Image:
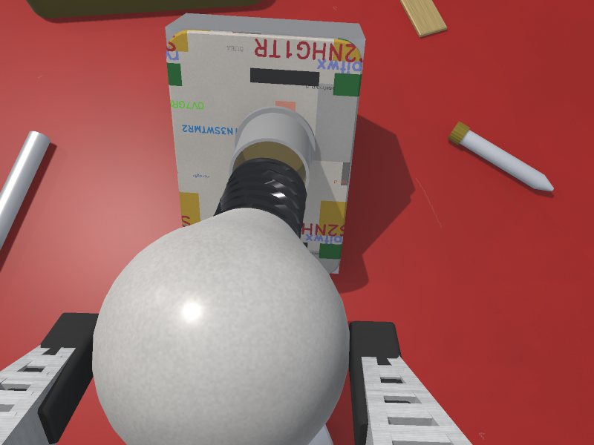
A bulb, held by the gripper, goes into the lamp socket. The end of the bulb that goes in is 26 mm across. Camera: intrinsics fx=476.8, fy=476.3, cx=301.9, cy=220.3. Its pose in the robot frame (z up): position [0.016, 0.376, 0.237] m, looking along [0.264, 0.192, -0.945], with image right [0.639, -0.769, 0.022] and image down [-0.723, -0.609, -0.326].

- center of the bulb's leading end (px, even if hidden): (267,189)
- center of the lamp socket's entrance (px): (269,175)
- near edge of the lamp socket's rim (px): (275,142)
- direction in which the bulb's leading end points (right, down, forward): [0.10, -0.64, 0.76]
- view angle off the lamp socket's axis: 27 degrees
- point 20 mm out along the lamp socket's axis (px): (263,202)
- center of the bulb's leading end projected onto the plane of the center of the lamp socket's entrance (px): (273,158)
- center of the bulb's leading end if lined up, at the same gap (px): (262,209)
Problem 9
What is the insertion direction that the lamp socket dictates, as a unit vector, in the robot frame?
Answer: [0.62, 0.46, -0.63]
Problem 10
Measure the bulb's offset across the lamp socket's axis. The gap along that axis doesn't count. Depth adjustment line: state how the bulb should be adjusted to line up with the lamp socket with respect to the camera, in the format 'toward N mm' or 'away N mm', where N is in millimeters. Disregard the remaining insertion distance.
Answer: away 7.4 mm
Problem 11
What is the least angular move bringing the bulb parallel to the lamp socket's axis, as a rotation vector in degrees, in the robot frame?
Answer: [-3, 8, 3]
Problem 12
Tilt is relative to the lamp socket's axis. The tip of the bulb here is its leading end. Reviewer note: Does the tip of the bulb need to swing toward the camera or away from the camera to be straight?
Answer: The tip needs to swing 9° away from the camera.
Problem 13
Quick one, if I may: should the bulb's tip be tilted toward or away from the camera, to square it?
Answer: Away
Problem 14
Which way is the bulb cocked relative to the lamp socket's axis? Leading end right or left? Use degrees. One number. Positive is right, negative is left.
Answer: 2
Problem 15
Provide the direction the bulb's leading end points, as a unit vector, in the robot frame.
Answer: [0.73, 0.46, -0.51]
